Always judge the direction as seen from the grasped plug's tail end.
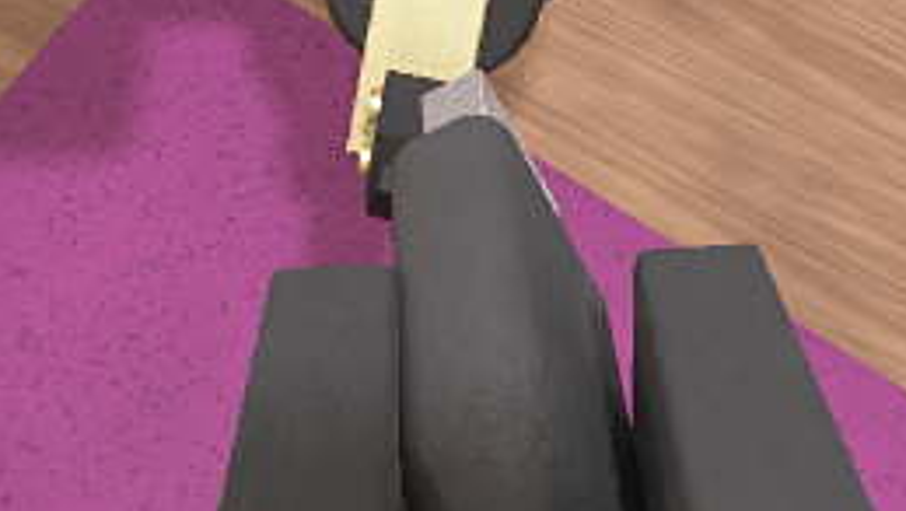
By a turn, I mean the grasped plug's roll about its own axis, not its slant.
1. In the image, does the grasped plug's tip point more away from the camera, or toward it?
away
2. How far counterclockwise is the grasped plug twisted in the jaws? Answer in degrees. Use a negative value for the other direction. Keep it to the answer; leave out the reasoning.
25
